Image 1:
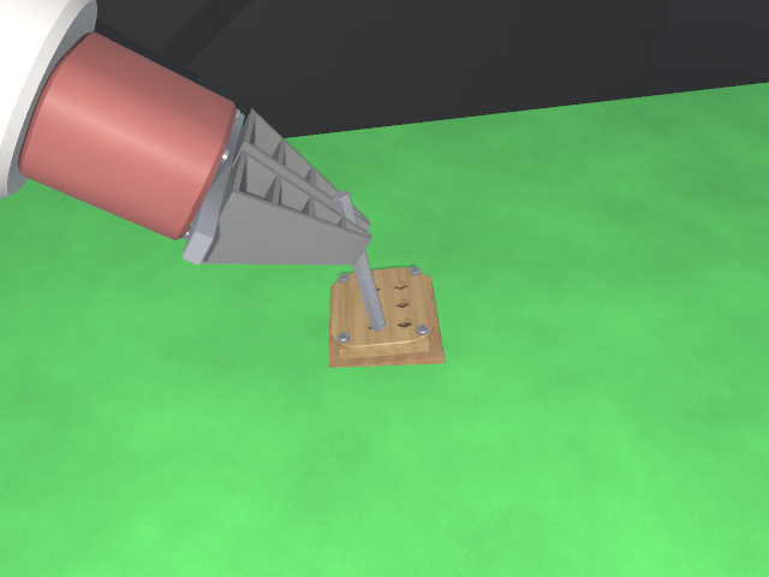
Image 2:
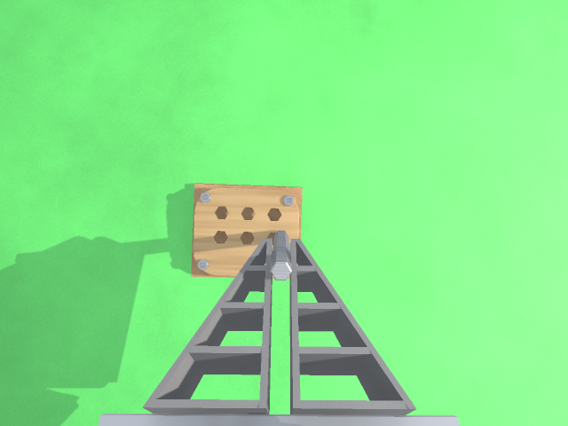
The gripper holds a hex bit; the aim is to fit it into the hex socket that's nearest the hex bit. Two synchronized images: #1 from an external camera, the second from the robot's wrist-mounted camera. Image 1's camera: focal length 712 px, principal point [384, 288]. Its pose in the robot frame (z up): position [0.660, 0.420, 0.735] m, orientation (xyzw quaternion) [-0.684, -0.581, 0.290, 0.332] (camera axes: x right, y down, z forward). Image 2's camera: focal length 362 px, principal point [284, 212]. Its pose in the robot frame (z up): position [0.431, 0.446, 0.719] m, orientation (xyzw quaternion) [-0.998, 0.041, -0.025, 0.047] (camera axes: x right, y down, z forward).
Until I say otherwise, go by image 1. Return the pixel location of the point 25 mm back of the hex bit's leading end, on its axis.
[365, 278]
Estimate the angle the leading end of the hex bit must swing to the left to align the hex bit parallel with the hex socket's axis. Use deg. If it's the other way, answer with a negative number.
7
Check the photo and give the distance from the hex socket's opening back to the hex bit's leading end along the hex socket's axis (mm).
2.0
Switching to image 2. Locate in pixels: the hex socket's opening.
[273, 238]
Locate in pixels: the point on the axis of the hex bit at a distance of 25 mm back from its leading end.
[281, 246]
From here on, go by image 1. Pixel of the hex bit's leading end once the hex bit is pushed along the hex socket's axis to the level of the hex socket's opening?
[379, 330]
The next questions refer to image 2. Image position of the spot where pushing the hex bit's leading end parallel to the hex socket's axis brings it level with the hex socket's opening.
[281, 236]
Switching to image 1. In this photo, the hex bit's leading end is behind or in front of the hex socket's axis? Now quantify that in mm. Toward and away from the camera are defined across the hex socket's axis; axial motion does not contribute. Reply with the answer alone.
3.8 mm in front
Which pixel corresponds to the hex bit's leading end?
[379, 326]
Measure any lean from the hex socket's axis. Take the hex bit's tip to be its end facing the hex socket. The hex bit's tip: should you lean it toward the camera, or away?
away
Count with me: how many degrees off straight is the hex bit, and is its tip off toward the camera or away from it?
2 degrees, toward the camera.
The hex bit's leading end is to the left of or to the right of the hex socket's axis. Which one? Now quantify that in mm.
1.3 mm right
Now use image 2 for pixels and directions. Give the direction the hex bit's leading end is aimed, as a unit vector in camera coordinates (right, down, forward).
[-0.01, -0.11, 0.99]
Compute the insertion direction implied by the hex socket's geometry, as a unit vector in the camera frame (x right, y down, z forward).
[-0.04, 0.01, 1.00]
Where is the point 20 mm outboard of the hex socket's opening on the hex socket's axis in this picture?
[274, 241]
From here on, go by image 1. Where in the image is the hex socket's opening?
[375, 325]
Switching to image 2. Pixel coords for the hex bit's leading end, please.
[281, 236]
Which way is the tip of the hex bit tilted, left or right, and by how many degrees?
Right, 2 degrees
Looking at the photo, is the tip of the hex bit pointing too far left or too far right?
It's pointing too far right.
